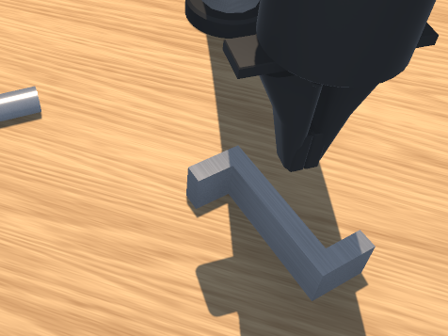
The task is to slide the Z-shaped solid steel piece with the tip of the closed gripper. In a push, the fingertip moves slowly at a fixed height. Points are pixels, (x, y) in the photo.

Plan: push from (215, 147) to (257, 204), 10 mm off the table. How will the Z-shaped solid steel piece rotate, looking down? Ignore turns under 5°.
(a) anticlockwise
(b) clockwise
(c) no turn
c
